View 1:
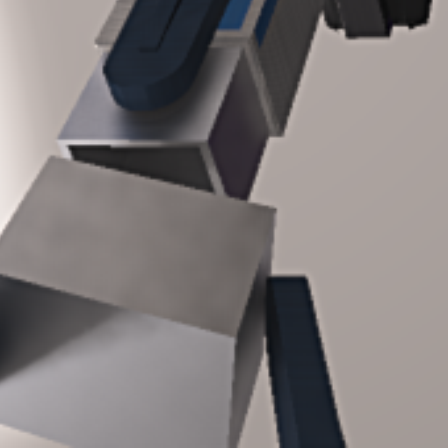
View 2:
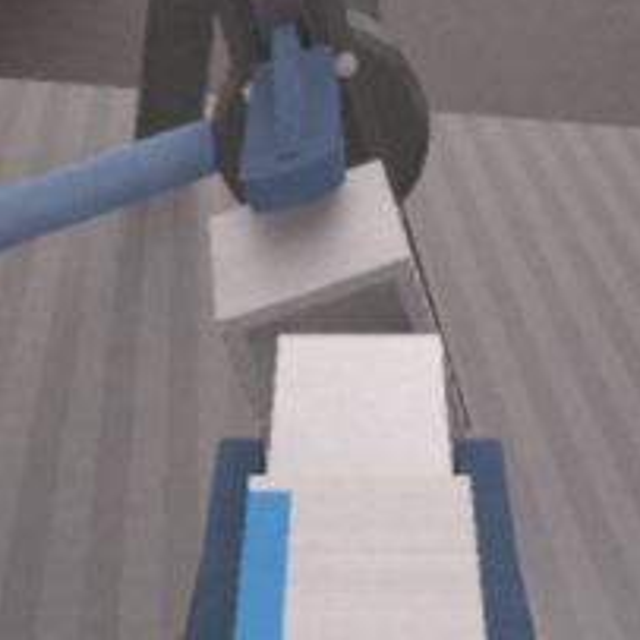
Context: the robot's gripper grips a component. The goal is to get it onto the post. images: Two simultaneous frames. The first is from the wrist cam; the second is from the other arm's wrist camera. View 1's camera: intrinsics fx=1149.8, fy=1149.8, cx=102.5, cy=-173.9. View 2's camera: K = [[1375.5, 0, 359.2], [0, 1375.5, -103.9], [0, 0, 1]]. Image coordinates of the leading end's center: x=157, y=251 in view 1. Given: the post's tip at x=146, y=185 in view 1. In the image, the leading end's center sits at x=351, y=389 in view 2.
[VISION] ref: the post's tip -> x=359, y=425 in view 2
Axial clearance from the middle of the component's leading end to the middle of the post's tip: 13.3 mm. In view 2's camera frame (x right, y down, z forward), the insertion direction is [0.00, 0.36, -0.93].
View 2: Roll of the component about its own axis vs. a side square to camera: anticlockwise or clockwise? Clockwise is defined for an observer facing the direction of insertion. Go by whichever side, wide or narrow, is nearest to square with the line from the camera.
Clockwise
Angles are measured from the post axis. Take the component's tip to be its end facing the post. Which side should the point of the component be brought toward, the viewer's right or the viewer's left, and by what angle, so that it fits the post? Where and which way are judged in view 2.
The viewer's left, 8°
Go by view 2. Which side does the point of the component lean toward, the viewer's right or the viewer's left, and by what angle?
The viewer's right, 8°
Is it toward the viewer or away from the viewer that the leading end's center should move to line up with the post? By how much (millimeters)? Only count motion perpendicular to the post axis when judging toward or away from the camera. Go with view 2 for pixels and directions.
Toward, 6.6 mm
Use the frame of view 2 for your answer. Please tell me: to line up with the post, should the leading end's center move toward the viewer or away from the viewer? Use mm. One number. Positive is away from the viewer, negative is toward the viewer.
-6.6
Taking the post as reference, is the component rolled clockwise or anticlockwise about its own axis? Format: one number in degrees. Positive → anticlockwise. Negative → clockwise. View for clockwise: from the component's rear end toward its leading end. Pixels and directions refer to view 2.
-16
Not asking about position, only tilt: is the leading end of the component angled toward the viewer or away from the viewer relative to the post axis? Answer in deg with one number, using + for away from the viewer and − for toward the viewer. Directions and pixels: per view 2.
-3
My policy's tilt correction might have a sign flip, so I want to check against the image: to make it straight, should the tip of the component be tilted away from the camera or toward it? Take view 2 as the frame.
The tip should be tilted away from the camera.
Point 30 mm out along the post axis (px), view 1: x=72, y=357
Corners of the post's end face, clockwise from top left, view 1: x=56, y=139, x=206, y=140, x=238, y=231, x=91, y=225
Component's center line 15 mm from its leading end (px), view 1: x=122, y=332
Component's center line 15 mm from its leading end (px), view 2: x=335, y=316
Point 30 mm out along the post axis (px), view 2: x=359, y=260
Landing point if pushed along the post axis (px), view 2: x=350, y=471
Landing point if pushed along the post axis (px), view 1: x=185, y=180
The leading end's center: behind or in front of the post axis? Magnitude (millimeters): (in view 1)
In front, 4.5 mm
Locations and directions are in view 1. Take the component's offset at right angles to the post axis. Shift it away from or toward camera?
Away
